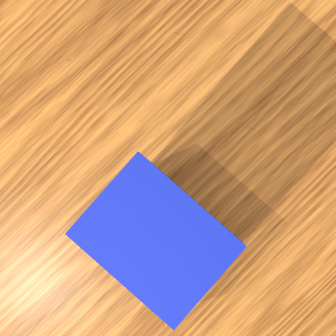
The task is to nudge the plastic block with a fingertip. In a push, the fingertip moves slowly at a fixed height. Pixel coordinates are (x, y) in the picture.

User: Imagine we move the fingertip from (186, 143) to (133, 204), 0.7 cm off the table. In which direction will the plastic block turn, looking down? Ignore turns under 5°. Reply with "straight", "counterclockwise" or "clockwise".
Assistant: counterclockwise
